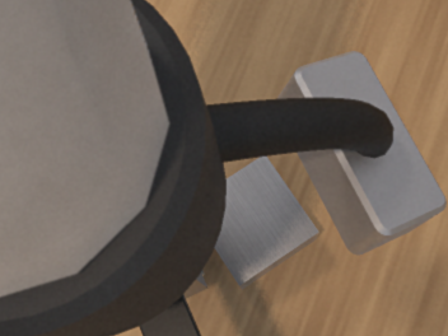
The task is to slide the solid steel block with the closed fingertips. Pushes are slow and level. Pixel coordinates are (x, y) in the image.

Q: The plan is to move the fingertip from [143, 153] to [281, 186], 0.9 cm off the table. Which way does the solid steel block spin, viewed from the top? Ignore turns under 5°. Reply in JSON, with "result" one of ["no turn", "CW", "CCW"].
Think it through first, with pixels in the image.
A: In the image, it goes mostly right.
The center of mass is at [253, 222].
The push's line passes above the center of mass.
Pushing right, above the center of mass, turns it clockwise.
Answer: {"result": "CW"}
